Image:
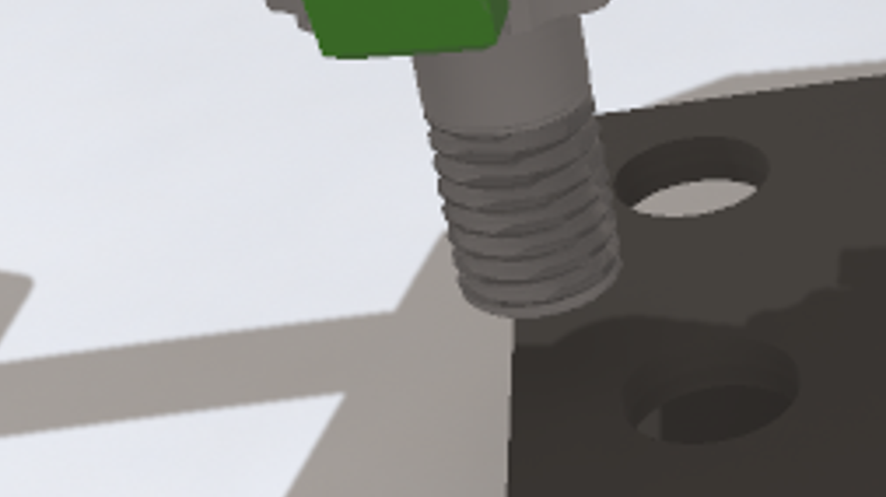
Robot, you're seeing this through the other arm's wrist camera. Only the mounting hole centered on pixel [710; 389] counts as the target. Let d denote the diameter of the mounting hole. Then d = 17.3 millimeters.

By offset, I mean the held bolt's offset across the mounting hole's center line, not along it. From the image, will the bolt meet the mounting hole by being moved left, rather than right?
No
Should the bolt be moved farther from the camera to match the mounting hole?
No
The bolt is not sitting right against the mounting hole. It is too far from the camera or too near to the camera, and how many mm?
Too far from the camera, by 11.6 mm.
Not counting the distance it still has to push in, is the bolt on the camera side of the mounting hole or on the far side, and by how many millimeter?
On the far side, 11.6 mm.
